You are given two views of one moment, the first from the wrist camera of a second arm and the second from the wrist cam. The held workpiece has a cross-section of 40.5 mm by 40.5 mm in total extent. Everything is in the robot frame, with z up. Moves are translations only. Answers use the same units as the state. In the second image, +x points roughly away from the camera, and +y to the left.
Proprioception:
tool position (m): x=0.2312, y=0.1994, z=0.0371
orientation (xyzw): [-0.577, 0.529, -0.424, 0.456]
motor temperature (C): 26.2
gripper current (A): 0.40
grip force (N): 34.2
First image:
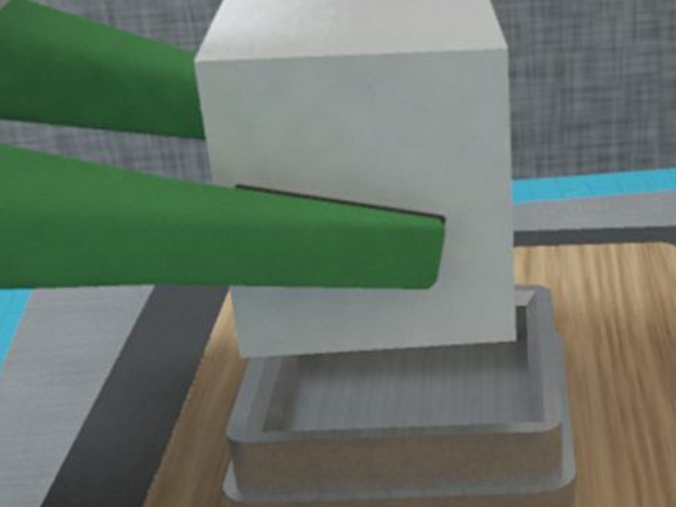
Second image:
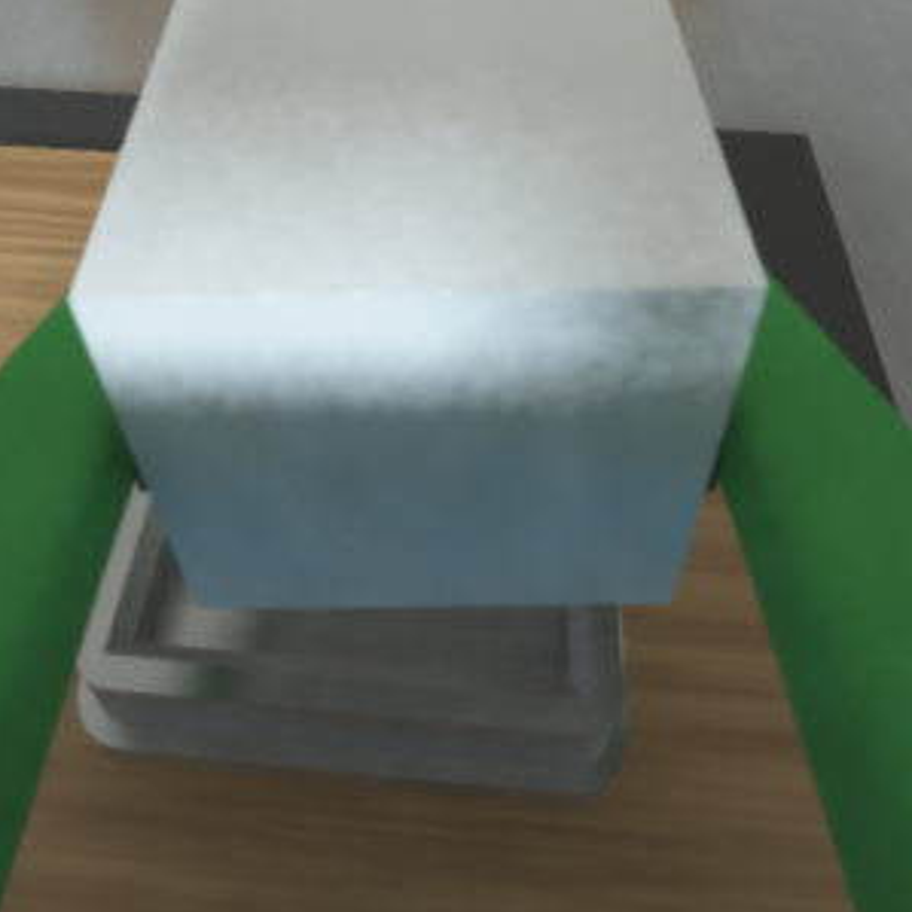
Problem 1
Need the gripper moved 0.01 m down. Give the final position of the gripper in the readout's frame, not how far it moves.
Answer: x=0.2312, y=0.1994, z=0.0271
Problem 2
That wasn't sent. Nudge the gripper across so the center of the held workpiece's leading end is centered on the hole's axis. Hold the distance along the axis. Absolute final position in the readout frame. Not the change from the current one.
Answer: x=0.2335, y=0.2060, z=0.0371
